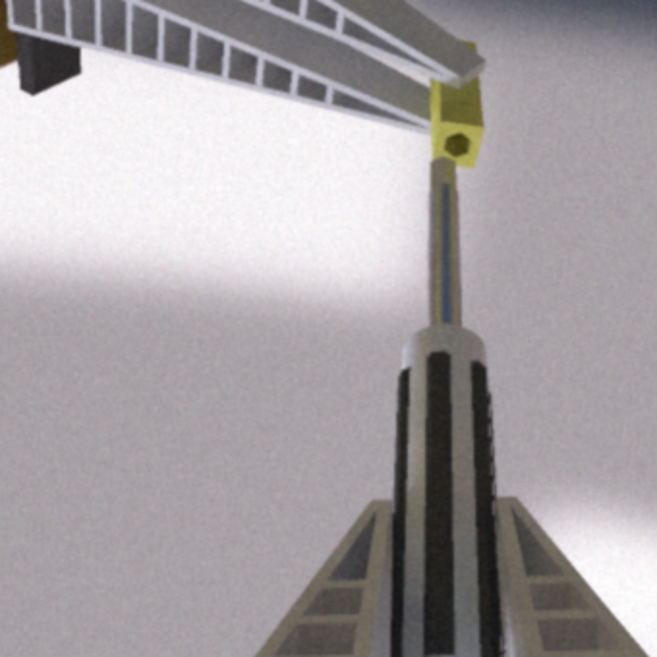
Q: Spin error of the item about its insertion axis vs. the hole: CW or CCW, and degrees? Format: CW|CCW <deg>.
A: CCW 12
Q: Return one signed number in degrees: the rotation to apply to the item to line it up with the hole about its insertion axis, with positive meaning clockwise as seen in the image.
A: 12
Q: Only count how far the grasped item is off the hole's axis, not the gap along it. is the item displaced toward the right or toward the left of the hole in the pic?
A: toward the left
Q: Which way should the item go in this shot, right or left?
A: It should go right.
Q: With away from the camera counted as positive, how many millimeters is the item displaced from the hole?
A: -2.6 mm
